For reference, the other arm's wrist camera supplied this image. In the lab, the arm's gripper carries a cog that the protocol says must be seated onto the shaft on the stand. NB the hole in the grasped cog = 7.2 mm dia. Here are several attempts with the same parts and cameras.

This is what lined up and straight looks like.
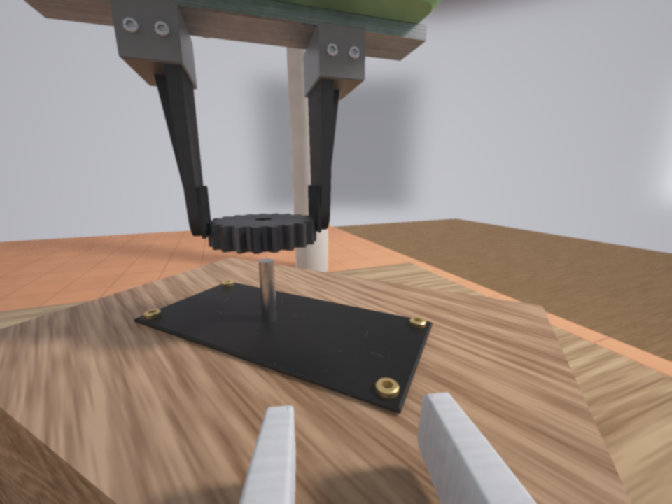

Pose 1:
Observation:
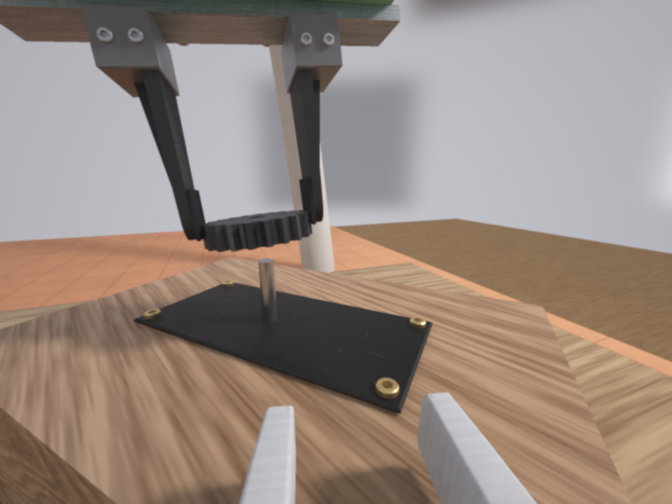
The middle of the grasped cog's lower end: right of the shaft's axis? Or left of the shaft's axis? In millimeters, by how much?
Left, 1.6 mm

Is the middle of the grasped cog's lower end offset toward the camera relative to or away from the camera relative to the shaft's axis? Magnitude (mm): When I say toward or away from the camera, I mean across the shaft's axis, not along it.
Toward, 0.1 mm

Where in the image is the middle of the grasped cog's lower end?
x=260, y=239

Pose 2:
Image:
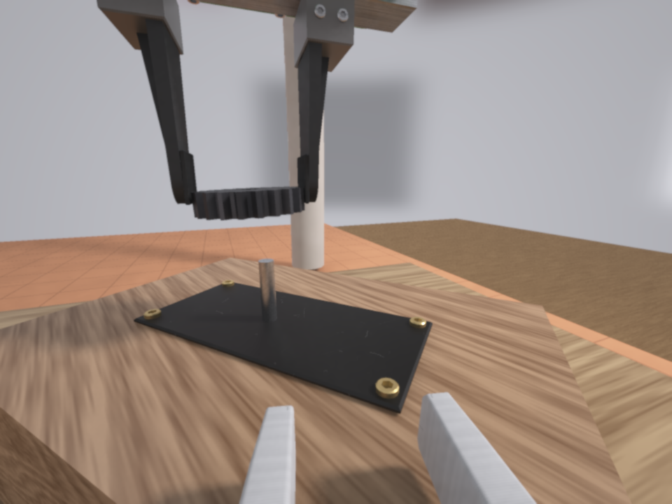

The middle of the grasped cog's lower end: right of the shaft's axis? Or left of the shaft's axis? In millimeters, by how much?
Left, 4.3 mm

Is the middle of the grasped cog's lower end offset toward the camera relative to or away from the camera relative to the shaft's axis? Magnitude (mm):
Away, 1.8 mm

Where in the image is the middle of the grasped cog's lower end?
x=252, y=212

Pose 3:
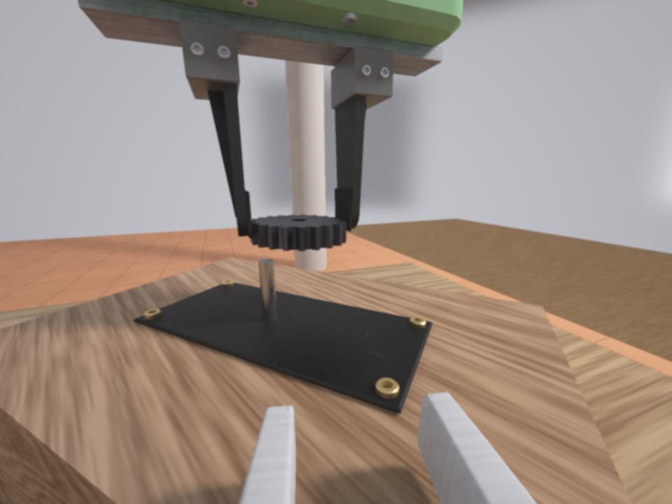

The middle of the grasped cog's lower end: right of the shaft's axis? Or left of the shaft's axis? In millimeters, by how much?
Right, 15.0 mm

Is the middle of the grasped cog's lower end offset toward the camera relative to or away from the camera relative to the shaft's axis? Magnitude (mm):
Away, 9.4 mm

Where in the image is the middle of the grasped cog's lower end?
x=299, y=240

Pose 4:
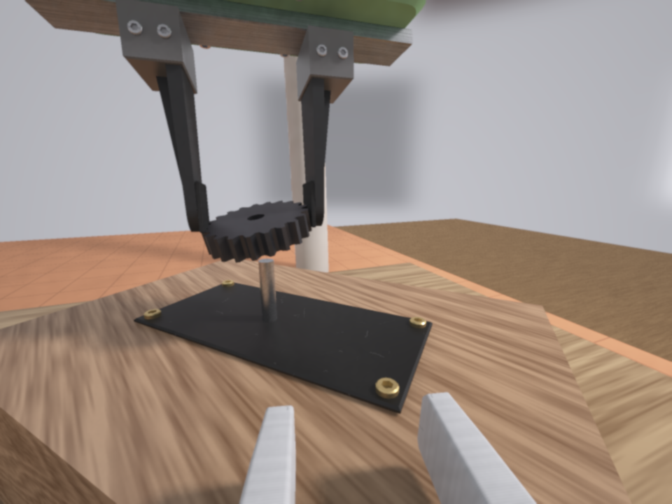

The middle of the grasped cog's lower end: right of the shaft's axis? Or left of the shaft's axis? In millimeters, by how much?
Left, 1.2 mm

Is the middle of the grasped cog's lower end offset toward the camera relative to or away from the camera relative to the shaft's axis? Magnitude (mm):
Away, 2.1 mm

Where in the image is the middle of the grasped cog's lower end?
x=261, y=237

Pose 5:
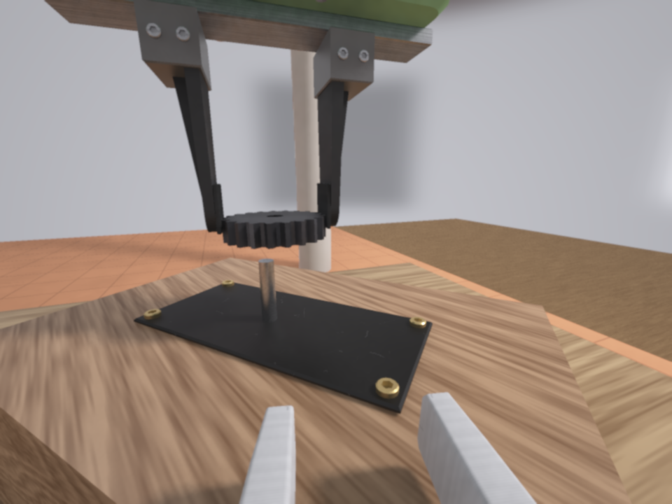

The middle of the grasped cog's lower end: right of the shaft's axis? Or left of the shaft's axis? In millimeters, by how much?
Right, 4.8 mm

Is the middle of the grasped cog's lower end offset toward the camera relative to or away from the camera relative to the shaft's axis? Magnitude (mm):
Away, 3.9 mm

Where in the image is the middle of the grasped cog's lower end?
x=276, y=237
